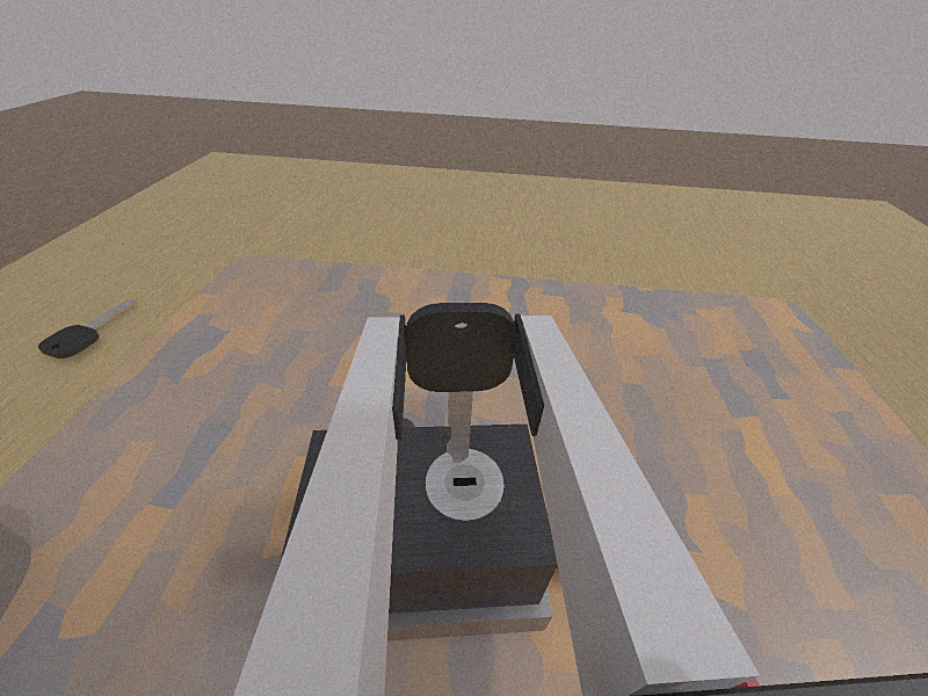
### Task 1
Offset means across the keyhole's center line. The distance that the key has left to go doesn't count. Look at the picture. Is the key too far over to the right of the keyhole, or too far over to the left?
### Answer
left
